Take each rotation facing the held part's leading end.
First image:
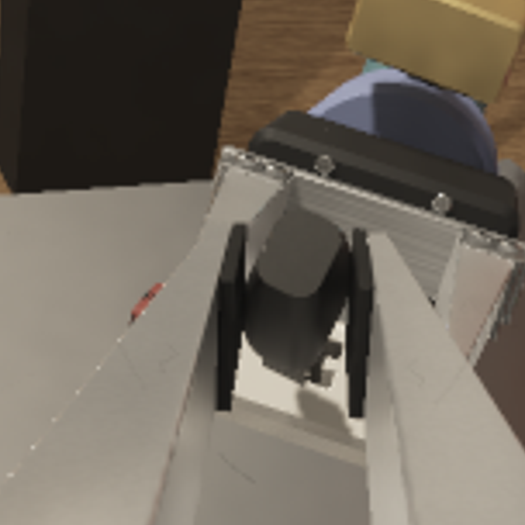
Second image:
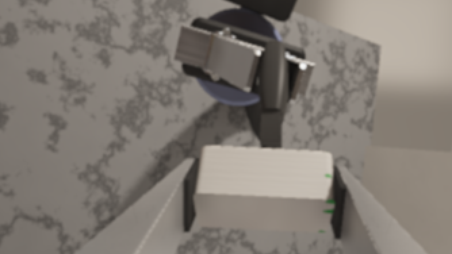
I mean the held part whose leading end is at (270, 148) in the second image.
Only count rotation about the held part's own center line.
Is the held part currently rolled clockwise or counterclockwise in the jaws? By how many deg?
counterclockwise, 23°
